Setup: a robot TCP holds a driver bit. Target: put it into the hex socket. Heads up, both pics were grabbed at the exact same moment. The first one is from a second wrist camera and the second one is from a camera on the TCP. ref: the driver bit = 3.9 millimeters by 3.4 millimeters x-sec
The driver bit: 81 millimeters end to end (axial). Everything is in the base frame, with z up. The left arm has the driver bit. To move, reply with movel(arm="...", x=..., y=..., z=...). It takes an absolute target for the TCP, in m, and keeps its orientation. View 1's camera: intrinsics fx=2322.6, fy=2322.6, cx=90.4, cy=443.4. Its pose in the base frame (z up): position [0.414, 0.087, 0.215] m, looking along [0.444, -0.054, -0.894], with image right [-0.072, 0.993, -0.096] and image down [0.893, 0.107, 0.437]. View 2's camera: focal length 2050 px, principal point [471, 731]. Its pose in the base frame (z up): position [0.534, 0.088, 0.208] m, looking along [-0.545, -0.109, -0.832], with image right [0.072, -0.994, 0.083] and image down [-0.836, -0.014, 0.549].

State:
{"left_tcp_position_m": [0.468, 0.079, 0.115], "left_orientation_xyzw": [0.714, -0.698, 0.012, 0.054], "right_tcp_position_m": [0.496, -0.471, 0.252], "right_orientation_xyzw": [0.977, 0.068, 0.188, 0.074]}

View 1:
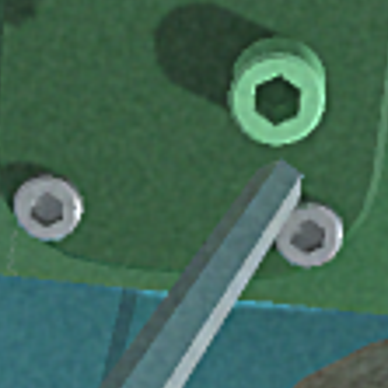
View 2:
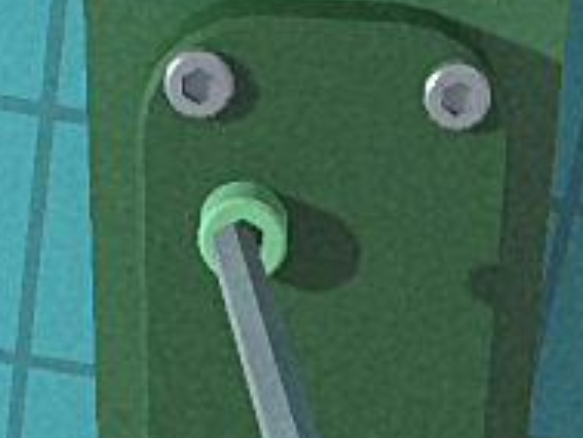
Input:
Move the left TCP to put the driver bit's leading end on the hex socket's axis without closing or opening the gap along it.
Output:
movel(arm="left", x=0.465, y=0.078, z=0.115)
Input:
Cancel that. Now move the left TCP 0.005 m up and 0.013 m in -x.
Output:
movel(arm="left", x=0.455, y=0.079, z=0.120)
